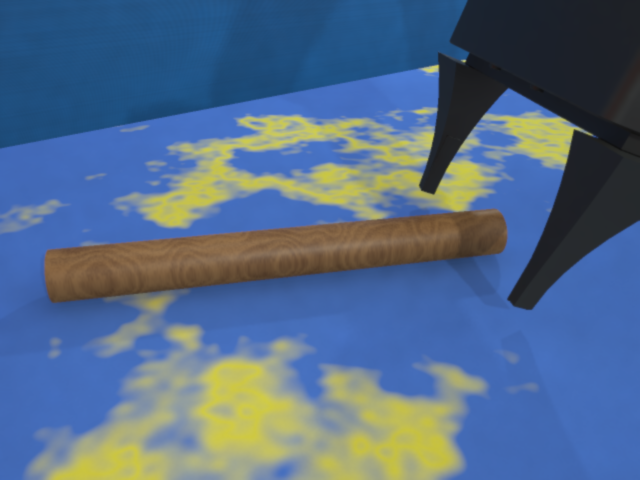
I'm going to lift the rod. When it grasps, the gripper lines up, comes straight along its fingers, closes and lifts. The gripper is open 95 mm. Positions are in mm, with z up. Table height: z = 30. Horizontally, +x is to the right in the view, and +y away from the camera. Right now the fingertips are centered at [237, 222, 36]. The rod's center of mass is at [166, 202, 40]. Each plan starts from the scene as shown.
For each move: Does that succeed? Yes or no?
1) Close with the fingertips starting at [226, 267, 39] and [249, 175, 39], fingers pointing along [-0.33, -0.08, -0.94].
Yes
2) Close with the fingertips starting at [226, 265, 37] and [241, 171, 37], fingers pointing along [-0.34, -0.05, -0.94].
Yes
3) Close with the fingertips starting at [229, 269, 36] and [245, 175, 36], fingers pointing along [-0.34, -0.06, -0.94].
Yes
